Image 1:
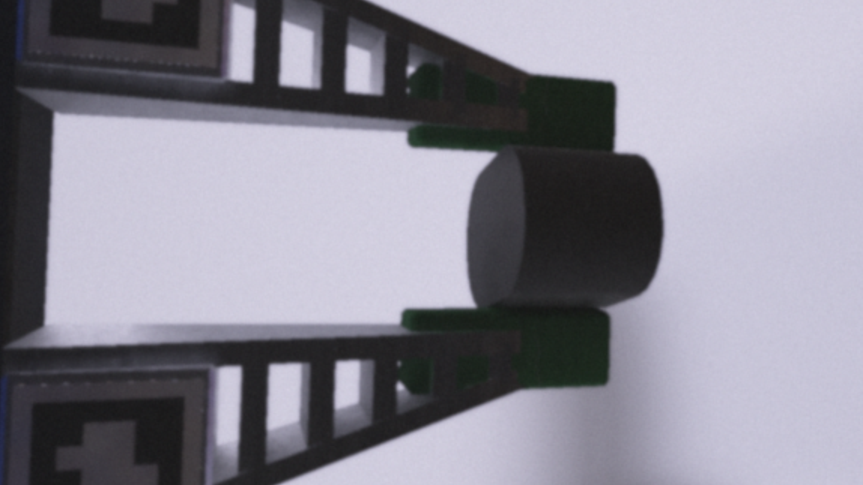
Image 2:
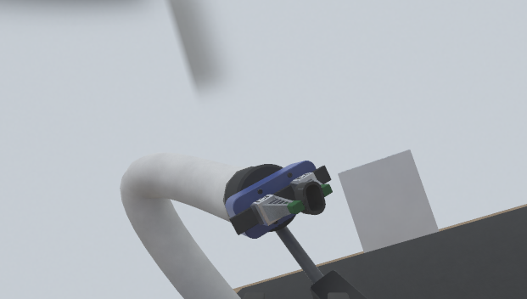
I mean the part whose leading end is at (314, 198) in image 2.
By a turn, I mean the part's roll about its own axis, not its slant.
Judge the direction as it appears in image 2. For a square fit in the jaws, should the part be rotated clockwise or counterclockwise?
Counterclockwise

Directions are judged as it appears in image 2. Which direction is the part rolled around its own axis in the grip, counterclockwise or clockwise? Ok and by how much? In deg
Clockwise, 12.7 degrees

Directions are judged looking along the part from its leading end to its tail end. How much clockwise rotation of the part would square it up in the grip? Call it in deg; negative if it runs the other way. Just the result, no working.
-12.7
